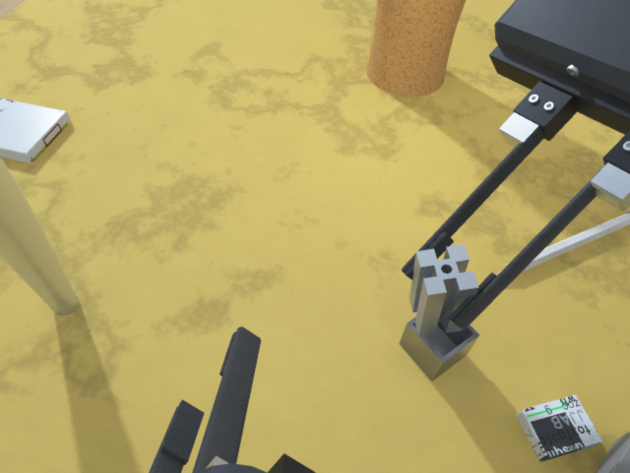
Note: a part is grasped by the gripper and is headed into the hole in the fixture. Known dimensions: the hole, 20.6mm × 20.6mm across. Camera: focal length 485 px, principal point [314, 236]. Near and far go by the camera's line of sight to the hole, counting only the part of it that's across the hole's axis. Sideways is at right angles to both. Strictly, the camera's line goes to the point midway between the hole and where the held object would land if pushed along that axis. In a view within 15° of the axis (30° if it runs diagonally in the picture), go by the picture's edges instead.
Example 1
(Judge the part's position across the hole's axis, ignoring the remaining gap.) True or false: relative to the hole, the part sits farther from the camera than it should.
True
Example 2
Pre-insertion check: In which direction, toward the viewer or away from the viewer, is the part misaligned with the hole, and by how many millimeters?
Away from the viewer, 3.4 mm
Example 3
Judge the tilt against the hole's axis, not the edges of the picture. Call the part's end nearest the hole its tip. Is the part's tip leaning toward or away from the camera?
It's leaning away from the camera.
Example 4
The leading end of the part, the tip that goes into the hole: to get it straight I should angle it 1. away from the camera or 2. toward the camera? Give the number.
2
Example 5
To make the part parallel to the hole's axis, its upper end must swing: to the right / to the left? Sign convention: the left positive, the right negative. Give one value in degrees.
-3.6
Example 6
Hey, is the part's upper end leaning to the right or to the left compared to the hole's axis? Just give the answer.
left
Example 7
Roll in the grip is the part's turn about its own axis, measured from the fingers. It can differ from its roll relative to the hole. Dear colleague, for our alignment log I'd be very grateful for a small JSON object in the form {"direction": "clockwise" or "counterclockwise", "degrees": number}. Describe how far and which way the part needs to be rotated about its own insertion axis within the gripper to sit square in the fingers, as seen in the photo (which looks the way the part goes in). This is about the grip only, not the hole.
{"direction": "counterclockwise", "degrees": 25.6}
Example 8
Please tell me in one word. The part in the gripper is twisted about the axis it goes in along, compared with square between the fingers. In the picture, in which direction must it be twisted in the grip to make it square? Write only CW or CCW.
CCW
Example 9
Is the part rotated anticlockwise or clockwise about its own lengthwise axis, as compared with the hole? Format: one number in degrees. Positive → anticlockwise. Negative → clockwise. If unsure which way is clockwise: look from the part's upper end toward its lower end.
-28.8
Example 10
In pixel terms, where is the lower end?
[434, 314]
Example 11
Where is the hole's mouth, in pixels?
[443, 328]
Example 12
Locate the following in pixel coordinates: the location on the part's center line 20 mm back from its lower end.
[439, 296]
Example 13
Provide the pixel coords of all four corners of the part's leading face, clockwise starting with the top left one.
[409, 298], [449, 292], [460, 330], [418, 337]
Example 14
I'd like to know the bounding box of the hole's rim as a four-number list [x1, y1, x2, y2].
[412, 302, 473, 357]
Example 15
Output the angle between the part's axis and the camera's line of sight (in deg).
24.0
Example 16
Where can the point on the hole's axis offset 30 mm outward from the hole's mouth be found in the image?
[460, 296]
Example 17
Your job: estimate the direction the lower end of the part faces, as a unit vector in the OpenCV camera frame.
[0.10, 0.53, 0.84]
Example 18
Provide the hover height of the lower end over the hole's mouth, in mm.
2.5
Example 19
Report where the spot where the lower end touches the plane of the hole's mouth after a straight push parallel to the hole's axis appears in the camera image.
[433, 317]
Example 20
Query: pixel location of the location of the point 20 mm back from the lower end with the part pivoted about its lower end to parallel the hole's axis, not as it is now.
[444, 292]
